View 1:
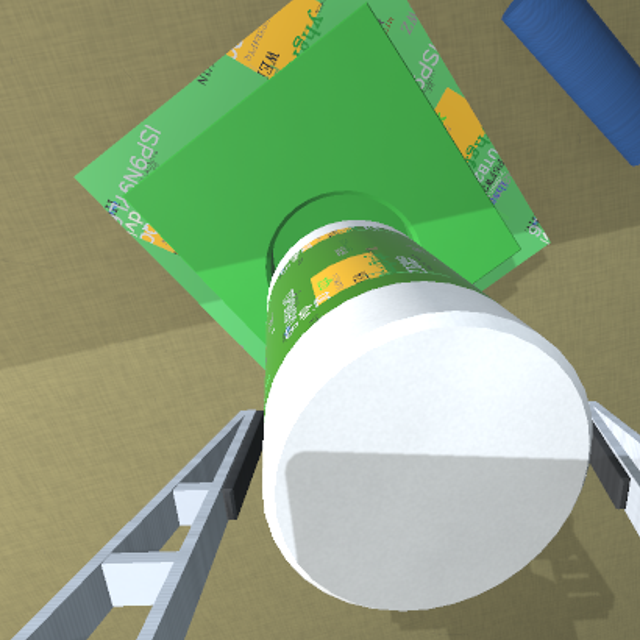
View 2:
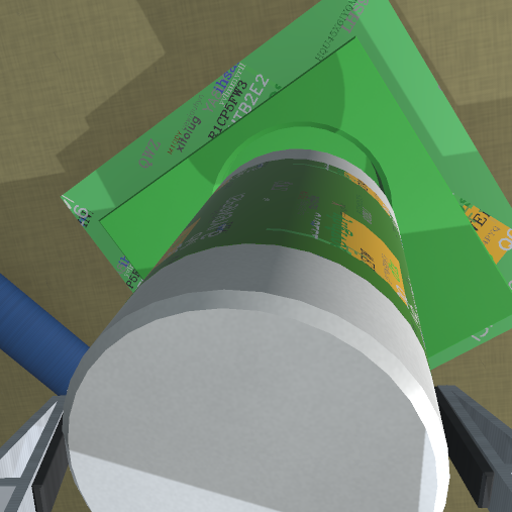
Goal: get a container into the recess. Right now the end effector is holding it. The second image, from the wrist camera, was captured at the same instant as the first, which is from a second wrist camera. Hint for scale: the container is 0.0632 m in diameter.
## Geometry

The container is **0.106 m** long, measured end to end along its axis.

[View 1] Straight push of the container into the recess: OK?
Not yet. Swing the container's back end 4.3° to the left and 3.7° away from the viewer, pivoting on its leading end. Then guide it straight in.
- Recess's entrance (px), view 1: (346, 269)
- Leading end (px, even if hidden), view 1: (354, 304)
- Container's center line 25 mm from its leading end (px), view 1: (366, 327)
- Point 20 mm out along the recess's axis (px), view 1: (350, 285)
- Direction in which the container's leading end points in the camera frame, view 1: [-0.22, -0.29, 0.93]
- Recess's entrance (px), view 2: (299, 213)
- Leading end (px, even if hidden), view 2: (297, 245)
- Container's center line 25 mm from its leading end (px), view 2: (290, 276)
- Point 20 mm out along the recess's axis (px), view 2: (298, 226)
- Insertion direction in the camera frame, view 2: [0.13, -0.31, 0.94]
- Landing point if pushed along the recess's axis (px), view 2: (299, 215)
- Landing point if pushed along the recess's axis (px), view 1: (346, 268)
